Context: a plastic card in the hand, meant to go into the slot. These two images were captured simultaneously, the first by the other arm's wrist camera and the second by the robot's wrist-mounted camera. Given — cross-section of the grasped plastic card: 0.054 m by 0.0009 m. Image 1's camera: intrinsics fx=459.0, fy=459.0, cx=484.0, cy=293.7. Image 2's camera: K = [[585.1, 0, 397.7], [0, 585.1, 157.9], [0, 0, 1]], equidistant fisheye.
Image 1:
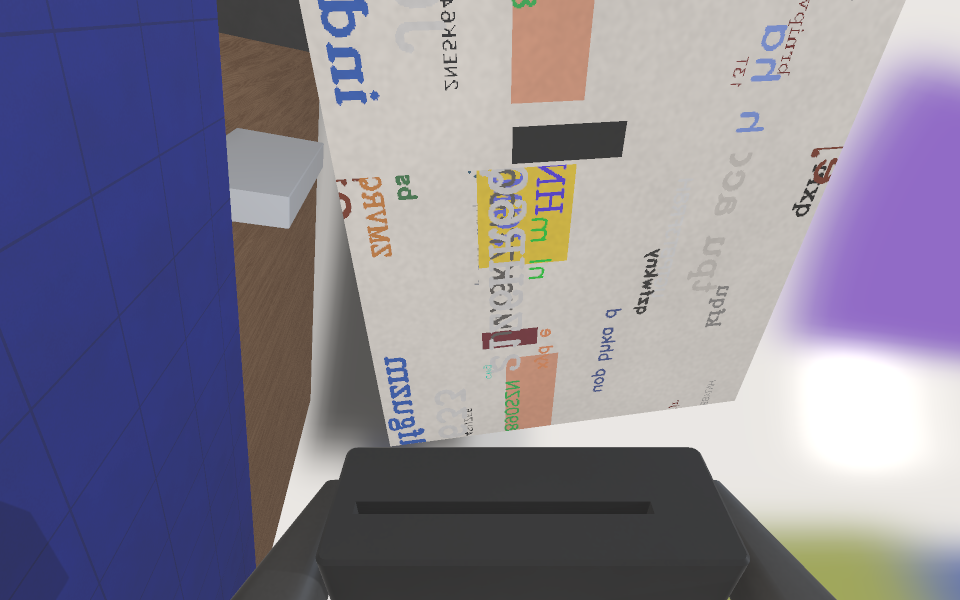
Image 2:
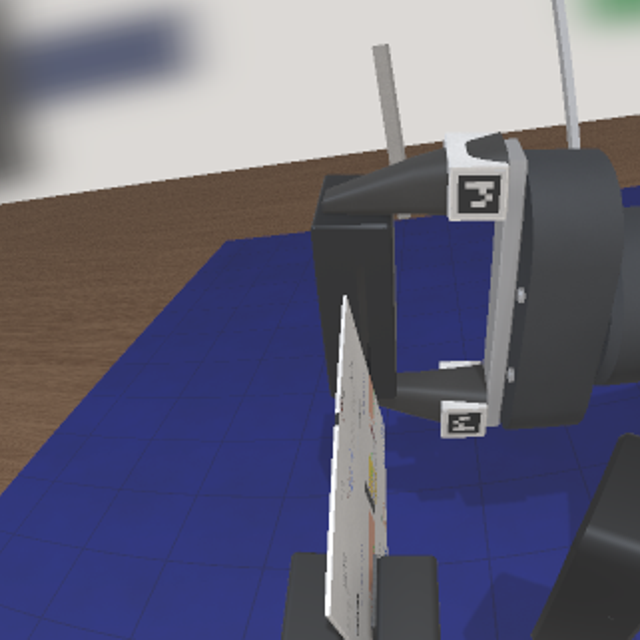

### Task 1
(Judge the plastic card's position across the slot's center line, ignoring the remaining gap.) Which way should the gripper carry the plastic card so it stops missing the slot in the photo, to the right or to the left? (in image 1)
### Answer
It should carry it to the left.
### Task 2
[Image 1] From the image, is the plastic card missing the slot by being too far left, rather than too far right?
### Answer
No
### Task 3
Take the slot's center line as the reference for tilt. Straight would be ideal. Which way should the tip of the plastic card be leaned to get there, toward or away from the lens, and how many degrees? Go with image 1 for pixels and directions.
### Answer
Toward the lens, 2°
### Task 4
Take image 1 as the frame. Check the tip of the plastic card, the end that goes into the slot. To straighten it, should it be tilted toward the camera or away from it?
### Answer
Toward the camera
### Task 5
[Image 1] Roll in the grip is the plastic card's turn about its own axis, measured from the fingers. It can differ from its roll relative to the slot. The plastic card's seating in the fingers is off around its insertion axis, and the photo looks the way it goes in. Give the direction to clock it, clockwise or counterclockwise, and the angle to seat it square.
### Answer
clockwise, 10°
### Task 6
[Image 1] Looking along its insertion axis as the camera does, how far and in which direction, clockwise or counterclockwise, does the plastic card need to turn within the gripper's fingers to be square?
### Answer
It needs to turn 10° clockwise in the fingers.
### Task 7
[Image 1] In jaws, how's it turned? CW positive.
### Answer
-10°
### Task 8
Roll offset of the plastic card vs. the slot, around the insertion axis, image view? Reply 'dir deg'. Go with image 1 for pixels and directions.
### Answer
ccw 9
